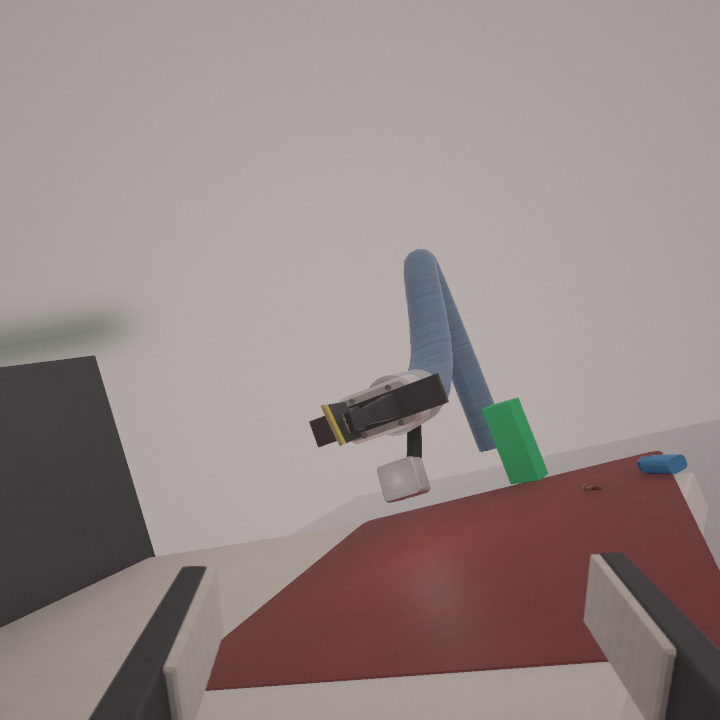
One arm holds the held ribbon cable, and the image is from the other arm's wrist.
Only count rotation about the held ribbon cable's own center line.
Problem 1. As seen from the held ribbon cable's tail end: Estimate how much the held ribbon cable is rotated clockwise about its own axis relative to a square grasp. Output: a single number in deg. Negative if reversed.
7
